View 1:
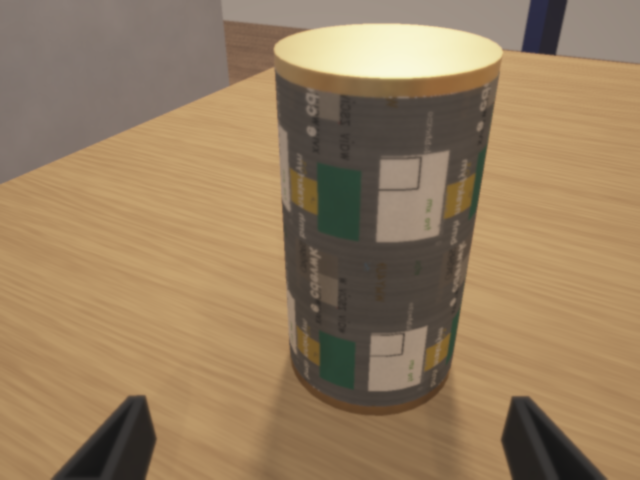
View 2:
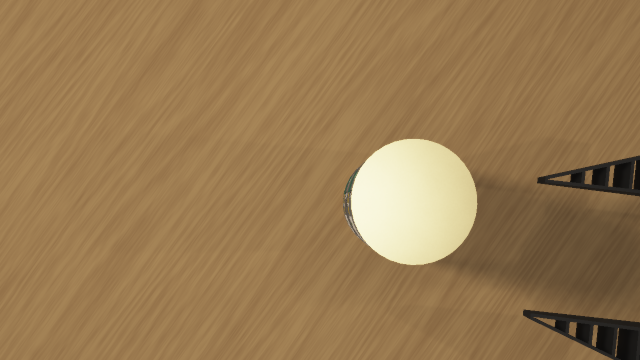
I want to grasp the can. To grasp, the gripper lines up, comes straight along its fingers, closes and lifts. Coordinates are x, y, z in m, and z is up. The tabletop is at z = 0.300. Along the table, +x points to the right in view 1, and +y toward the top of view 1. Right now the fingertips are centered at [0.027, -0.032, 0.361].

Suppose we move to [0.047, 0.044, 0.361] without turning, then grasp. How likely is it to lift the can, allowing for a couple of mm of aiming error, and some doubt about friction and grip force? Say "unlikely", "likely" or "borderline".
likely

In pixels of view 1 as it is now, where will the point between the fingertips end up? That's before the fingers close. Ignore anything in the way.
[384, 235]
